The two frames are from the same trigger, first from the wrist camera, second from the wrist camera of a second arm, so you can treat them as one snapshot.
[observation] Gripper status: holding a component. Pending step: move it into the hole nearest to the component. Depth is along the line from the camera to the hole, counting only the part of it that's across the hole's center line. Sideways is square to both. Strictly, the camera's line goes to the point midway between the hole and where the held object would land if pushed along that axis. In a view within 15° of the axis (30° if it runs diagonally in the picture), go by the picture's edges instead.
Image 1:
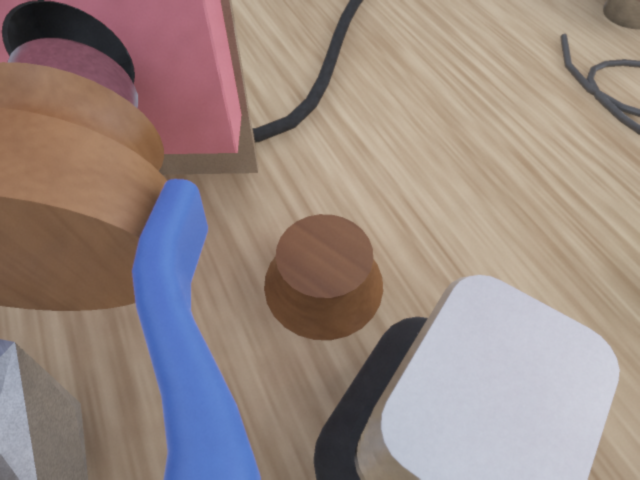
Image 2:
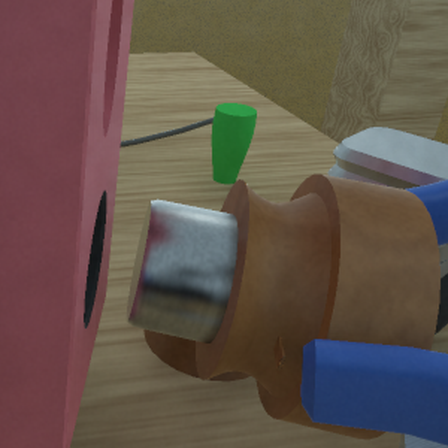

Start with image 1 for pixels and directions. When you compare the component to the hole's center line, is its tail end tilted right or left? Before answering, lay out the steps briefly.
Tip at (77, 85)
50 mm back along its center line: (35, 247)
If it were straight, that would be at (13, 236)
The difference has a component of 25.3 px right
At about 5.46 px/mm, that's 25.3 / 5.46 = 4.6 mm
Its tail end leans asin(4.6 / 50) = 5° that way, so its tip points left
=> right

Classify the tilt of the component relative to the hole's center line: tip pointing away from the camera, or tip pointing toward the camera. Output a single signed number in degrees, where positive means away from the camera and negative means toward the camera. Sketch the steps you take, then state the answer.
Tip at (77, 85)
50 mm back along its center line: (35, 247)
If it were straight, that would be at (13, 236)
The difference has a component of 5.5 px away from the camera
At about 2.24 px/mm, that's 5.5 / 2.24 = 2.5 mm
Its tail end leans asin(2.5 / 50) = 3° that way, so its tip points toward the camera
=> -3
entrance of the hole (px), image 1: (71, 59)
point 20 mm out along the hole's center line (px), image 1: (50, 106)
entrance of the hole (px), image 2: (96, 258)
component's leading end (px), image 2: (138, 261)
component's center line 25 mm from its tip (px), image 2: (242, 283)
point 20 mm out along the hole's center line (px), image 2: (180, 271)
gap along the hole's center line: 10.0 mm
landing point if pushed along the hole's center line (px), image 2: (97, 255)
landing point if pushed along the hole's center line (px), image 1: (86, 62)

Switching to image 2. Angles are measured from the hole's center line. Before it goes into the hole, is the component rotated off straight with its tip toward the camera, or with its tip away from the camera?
It's rotated with its tip toward the camera.
